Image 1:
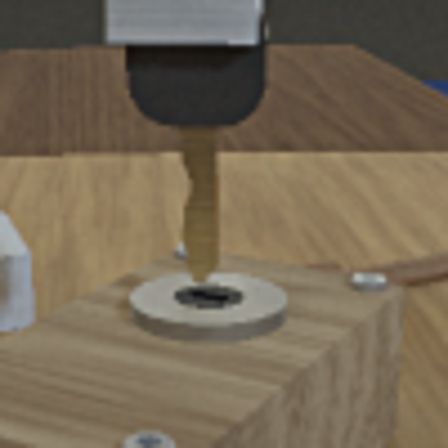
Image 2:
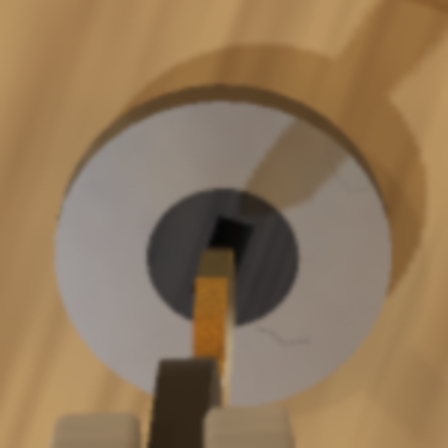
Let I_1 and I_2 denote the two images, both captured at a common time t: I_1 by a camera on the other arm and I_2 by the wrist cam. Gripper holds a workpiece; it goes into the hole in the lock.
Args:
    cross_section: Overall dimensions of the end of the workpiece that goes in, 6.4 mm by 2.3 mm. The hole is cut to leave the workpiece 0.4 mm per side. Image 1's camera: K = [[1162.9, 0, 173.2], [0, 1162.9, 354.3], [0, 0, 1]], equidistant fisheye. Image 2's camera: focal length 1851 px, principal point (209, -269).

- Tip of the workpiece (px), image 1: (200, 279)
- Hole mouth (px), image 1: (208, 296)
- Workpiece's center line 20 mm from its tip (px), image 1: (198, 167)
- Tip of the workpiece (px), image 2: (218, 260)
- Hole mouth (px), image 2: (222, 258)
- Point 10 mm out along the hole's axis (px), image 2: (222, 324)
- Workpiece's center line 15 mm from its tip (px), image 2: (210, 364)
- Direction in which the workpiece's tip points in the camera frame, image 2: [0.05, -0.21, 0.98]
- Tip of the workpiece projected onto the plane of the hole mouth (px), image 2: (218, 241)
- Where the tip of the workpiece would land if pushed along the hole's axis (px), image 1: (200, 296)
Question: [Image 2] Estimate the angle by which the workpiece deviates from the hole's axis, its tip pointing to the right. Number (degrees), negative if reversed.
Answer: +2
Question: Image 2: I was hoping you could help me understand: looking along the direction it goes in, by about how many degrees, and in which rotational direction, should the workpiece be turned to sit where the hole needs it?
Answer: 22° clockwise
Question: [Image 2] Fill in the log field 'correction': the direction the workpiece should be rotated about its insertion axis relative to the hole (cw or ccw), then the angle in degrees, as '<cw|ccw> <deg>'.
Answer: cw 22
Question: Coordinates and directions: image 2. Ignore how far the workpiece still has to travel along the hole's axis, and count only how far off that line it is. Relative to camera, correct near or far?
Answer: Far
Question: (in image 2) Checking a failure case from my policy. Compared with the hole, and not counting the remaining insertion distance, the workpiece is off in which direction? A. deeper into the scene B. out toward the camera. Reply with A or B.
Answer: B
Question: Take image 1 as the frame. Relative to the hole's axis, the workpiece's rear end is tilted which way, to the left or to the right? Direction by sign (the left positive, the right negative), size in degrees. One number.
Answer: +1
